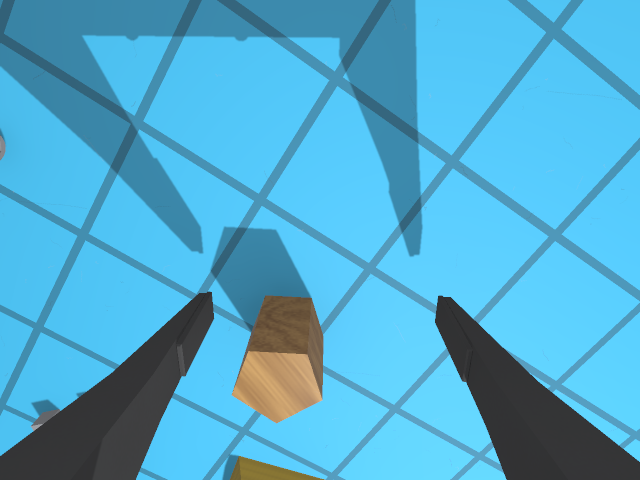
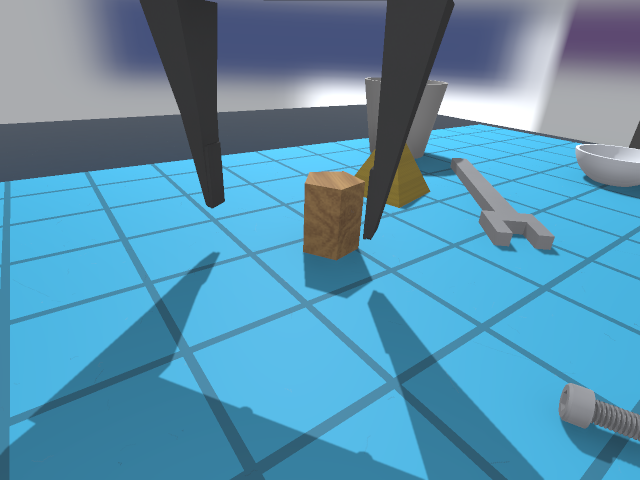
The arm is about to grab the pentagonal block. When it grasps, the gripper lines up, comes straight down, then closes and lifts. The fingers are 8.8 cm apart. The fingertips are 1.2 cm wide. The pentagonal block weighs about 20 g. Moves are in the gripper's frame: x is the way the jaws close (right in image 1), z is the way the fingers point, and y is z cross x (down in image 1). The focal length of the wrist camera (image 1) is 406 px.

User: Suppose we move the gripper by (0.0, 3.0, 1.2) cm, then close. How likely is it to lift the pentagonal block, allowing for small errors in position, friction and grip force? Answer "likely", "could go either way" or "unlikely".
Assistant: likely

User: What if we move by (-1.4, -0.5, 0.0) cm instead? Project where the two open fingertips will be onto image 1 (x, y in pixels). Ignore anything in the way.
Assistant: (177, 292) and (402, 295)

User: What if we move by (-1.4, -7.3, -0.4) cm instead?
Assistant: (148, 112) and (419, 115)
